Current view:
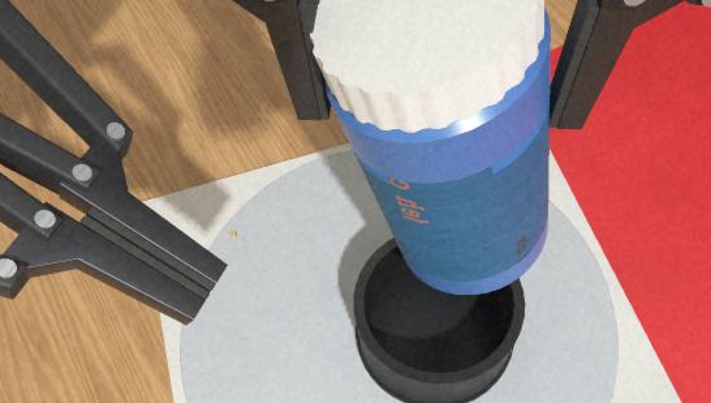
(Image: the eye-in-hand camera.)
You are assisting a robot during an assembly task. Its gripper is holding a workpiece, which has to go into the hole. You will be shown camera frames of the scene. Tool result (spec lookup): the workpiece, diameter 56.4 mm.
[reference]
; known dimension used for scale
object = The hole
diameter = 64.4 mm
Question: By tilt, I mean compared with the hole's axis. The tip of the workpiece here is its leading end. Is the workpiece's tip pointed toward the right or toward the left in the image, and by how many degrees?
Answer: Toward the right, 12°
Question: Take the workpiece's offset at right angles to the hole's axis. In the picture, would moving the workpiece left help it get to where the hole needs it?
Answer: Yes
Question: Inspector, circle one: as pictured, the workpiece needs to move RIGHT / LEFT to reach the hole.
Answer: Left
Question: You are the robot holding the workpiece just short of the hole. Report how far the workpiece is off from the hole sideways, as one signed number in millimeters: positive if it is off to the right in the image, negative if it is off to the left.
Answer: +9 mm
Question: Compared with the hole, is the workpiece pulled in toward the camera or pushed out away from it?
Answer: Pushed out
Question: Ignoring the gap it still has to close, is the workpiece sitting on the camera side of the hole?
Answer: No
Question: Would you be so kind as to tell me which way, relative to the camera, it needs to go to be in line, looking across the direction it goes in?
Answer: Toward the camera
